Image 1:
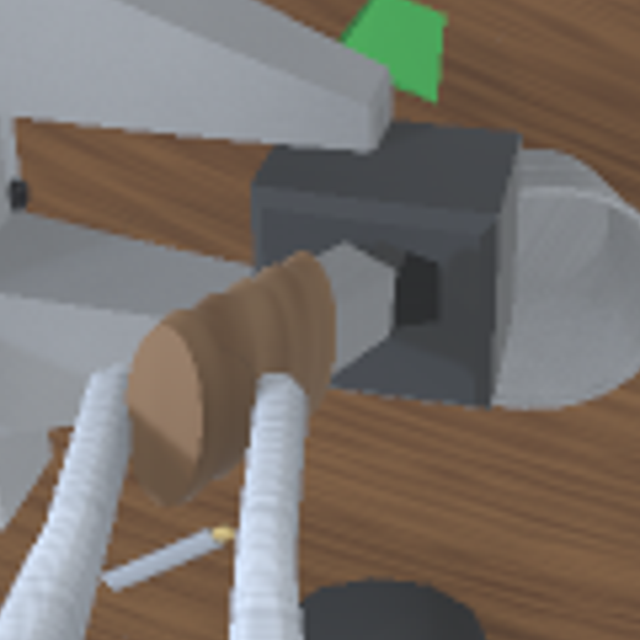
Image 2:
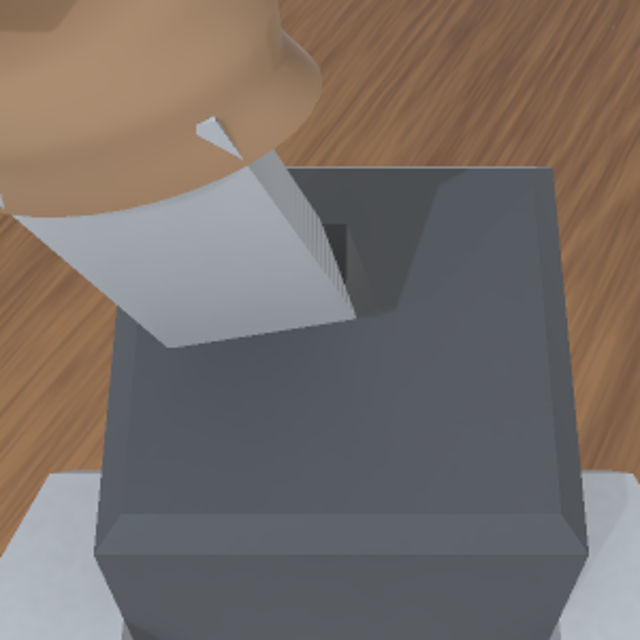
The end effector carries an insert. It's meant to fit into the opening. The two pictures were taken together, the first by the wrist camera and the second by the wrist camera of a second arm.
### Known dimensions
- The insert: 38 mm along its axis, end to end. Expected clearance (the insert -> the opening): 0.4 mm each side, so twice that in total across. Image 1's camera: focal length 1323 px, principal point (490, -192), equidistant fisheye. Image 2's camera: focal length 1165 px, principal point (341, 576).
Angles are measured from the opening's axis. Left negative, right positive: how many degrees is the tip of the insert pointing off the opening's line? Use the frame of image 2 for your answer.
18°

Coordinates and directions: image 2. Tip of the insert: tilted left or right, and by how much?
Right by 18°

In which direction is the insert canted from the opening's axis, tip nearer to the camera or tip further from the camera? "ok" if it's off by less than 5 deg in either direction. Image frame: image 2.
Further

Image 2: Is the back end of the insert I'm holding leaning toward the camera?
Yes.

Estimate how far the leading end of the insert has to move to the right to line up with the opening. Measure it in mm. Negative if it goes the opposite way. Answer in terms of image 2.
1.1

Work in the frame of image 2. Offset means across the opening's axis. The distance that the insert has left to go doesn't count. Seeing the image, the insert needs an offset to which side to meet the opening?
The right

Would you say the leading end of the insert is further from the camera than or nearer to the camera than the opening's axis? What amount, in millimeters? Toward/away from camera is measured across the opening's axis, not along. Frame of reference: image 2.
Nearer, 3.3 mm

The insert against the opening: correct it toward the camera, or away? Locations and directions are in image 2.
away
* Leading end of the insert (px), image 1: (368, 296)
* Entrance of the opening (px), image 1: (407, 289)
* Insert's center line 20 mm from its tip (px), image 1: (273, 353)
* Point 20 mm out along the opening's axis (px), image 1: (363, 412)
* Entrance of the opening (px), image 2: (280, 269)
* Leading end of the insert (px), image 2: (261, 285)
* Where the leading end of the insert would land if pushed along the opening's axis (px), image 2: (265, 319)
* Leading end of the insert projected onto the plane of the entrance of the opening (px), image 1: (375, 279)
